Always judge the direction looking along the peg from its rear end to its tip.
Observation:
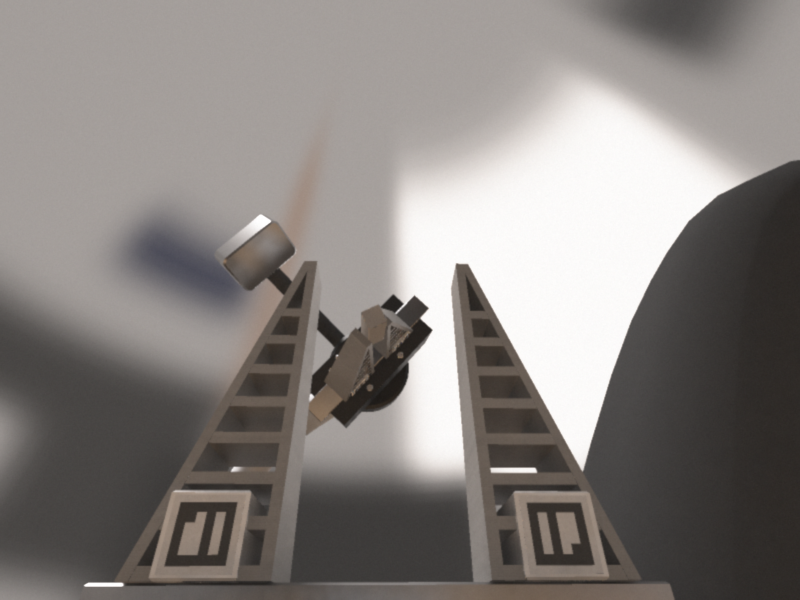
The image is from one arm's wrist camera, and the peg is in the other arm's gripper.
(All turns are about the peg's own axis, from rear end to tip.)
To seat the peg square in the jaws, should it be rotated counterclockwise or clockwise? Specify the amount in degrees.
clockwise, 21°

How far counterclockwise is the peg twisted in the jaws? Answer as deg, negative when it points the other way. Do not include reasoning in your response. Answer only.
21
